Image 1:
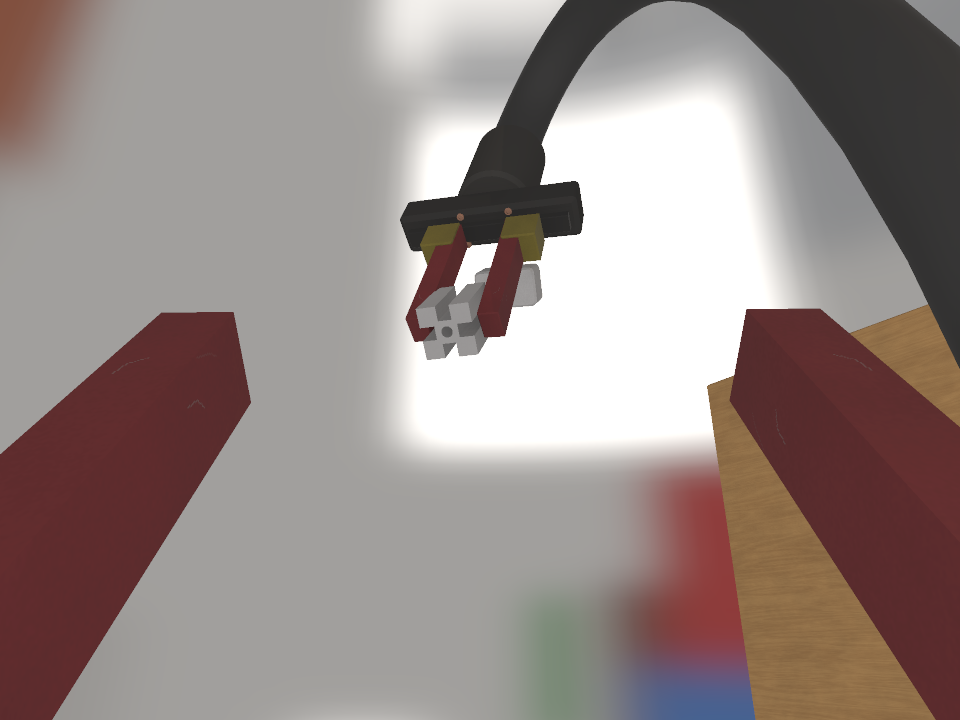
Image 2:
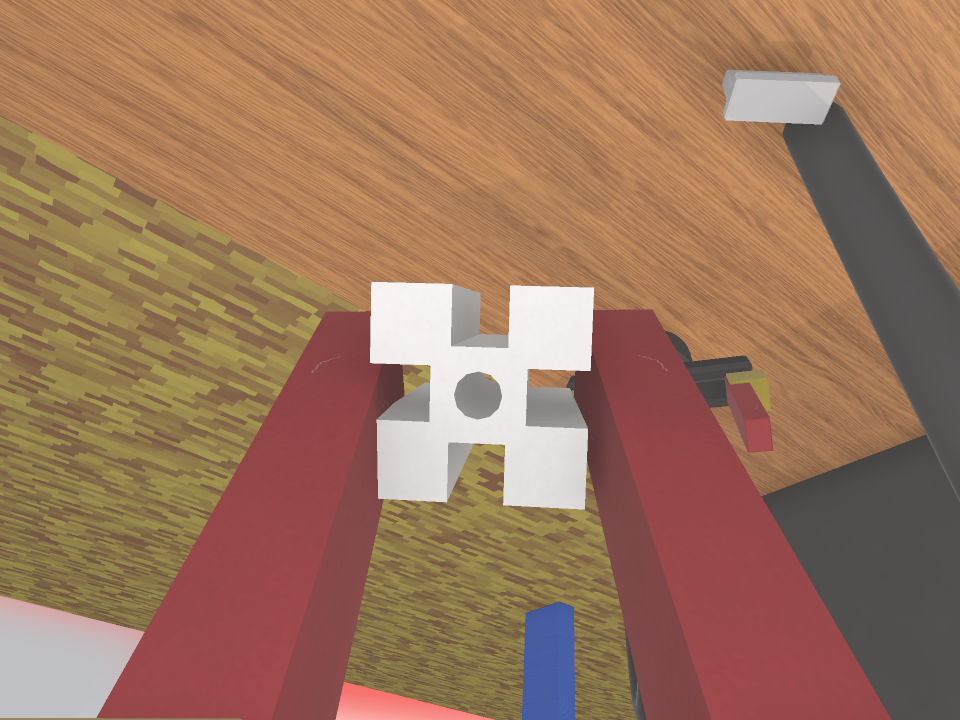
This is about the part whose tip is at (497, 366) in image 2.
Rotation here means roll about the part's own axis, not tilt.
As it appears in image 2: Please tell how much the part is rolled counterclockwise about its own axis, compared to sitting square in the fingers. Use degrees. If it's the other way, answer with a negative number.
-2
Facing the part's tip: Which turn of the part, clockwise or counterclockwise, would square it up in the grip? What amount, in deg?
2° clockwise
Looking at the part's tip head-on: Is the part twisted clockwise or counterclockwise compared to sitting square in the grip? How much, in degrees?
2° counterclockwise
